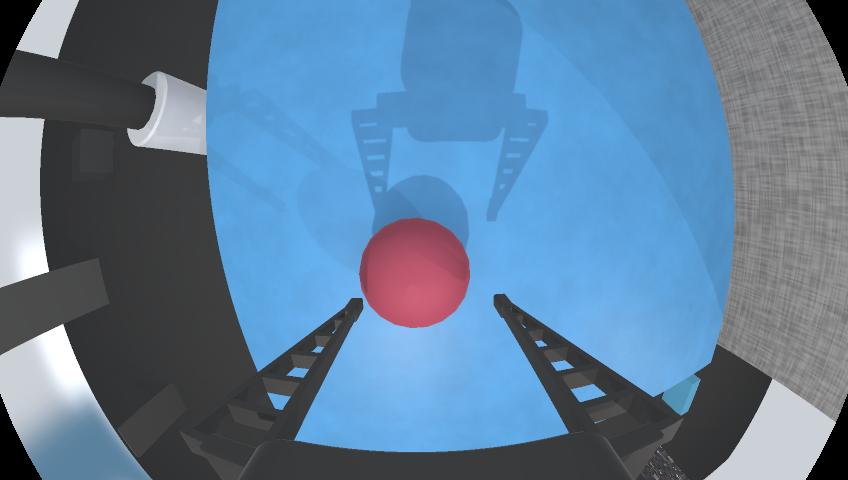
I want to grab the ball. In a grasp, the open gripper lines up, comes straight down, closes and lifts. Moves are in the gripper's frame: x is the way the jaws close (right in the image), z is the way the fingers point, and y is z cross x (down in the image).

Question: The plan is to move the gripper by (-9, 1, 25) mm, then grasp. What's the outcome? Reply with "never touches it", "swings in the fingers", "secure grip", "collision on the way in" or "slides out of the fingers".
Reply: secure grip

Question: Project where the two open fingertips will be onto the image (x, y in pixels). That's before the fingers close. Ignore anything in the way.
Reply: (358, 291) and (471, 288)
